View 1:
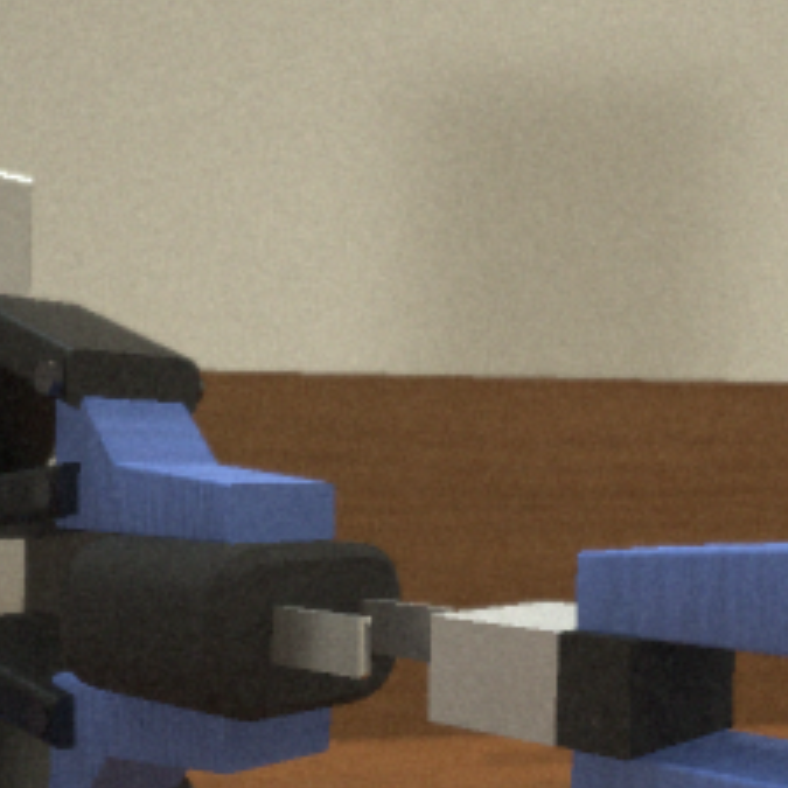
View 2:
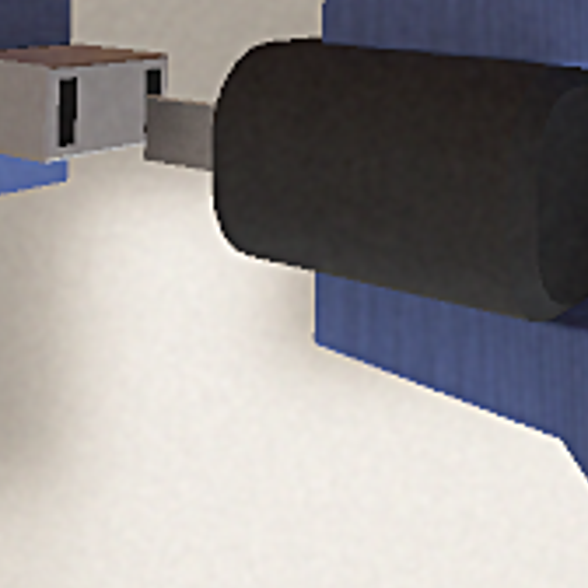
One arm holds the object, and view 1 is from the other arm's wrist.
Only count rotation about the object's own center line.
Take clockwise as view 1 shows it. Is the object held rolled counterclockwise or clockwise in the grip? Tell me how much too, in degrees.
0°
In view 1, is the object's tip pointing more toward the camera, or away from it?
toward
